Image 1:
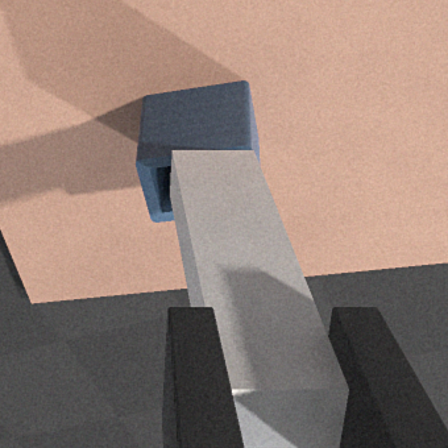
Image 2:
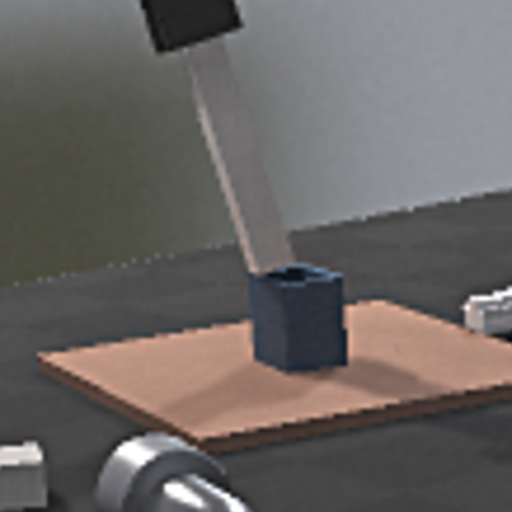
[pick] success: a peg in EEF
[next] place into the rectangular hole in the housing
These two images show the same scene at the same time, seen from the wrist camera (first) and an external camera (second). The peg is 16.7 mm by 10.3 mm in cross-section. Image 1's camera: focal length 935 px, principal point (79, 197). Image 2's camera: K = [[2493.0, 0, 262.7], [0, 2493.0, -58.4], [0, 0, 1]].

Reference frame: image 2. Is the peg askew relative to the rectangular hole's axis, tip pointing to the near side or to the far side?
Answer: near side

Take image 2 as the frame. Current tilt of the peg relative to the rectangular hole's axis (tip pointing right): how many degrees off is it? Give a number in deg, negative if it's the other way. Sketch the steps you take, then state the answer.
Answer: Tip at (272, 267)
50 mm back along its center line: (215, 91)
If it were straight, that would be at (260, 83)
The difference has a component of 45.6 px left
At about 3.7 px/mm, that's 45.6 / 3.7 = 12.3 mm
Its back end leans asin(12.3 / 50) = 14° that way, so its tip points right
=> 14

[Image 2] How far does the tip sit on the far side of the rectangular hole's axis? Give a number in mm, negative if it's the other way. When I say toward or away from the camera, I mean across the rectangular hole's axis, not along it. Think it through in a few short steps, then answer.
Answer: Image 2: tip at (272, 267), rectangular hole at (294, 274)
Image 1: tip at (211, 172), rectangular hole at (199, 185)
Let g be the gap along the axis, d the offset away from image 2's camera, and s the offset to the right in image 2
s ≈ -5.8 mm
In image 2 it looks 2.4 mm out along the axis: 0.98 g + 0.19 d = 2.4
In image 1 it looks 2.4 mm across the axis (right is positive): 0.97 d - 0.23 s = 2.4
Solving: g = 2.2 mm, d = 1.1 mm
=> 1.1

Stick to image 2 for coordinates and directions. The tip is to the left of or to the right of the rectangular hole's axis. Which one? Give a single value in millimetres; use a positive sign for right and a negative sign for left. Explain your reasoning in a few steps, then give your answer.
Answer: Tip at (272, 267), rectangular hole at (294, 274)
Gap along the axis ≈ 2.3 mm
Pushed straight in, it lands at (273, 275)
Its miss has a component of 21.5 px left
Scale that way ≈ 3.69 px/mm
Offset = 21.5 / 3.69 = 5.8 mm
=> -5.8

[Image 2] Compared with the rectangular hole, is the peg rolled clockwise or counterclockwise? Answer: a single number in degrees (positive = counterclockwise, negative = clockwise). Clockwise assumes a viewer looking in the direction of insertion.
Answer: -14

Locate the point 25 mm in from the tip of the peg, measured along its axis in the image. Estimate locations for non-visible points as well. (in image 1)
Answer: (228, 232)

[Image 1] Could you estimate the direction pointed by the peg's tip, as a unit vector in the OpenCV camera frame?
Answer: [0.00, -0.46, 0.89]

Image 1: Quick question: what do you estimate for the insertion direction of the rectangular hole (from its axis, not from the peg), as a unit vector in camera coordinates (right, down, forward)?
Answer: [0.11, -0.65, 0.75]

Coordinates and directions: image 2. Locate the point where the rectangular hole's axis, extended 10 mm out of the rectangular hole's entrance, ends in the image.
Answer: (292, 238)

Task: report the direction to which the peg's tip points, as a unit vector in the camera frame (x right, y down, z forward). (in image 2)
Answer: [0.31, 0.95, -0.02]

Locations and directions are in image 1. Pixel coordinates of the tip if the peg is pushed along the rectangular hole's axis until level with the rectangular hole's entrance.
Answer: (211, 166)

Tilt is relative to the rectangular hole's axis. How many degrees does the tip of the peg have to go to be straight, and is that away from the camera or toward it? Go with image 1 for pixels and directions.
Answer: 13°, toward the camera

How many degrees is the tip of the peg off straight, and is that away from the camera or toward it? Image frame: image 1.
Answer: 13°, away from the camera
